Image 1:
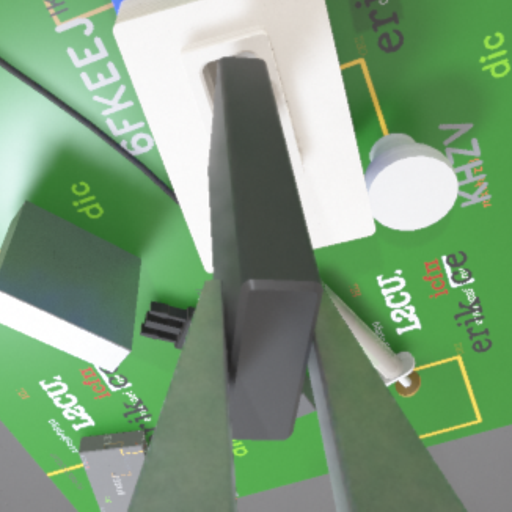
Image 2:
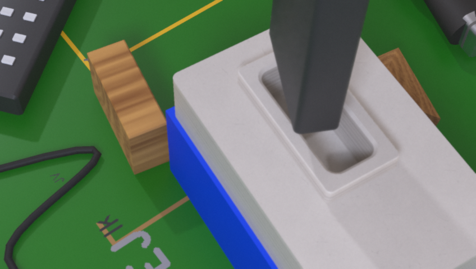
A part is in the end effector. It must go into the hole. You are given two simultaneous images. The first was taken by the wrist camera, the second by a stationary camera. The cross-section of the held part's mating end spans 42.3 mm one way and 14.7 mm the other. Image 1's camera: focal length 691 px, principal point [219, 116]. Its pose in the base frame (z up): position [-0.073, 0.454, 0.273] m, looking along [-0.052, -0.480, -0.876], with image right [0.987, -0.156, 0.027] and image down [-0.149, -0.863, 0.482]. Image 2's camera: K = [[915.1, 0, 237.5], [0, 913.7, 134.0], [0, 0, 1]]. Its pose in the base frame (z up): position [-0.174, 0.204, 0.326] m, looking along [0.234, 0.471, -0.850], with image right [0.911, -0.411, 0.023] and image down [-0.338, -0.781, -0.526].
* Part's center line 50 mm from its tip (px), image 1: [248, 214]
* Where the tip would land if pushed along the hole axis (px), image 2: [299, 98]
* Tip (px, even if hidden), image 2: [302, 79]
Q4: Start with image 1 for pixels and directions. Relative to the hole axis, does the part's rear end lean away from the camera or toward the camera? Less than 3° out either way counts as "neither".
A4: neither
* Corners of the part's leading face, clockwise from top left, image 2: [272, 33], [307, 29], [335, 128], [296, 133]
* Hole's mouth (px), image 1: [245, 118]
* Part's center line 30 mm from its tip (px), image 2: [312, 20]
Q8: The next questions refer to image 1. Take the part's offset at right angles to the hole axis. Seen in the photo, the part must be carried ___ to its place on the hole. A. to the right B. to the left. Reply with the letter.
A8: A
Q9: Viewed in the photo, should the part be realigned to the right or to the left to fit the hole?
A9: Right
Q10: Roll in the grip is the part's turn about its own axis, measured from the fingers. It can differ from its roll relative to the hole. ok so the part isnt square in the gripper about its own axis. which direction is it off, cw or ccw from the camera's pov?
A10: cw
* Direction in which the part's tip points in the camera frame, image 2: [-0.04, 0.53, 0.85]
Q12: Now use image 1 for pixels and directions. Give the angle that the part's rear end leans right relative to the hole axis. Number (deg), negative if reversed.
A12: +1
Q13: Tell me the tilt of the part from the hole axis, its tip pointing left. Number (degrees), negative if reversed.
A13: +1
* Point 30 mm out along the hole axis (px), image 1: [251, 168]
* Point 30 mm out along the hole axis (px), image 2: [326, 56]
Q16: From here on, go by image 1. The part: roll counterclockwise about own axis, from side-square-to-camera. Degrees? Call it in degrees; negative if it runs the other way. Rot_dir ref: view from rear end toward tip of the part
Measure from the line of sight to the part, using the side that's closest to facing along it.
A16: -13
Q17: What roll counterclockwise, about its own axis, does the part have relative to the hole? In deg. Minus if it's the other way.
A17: -21
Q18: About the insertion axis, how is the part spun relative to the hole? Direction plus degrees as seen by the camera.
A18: CW 21°
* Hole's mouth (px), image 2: [316, 111]
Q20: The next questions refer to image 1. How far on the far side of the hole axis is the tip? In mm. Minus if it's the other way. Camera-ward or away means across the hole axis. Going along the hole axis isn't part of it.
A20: -7
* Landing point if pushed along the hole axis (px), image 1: [234, 101]
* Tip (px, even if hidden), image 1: [235, 117]
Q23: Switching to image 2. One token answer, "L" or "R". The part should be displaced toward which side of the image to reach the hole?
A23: R
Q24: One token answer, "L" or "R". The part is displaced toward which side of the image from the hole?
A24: L
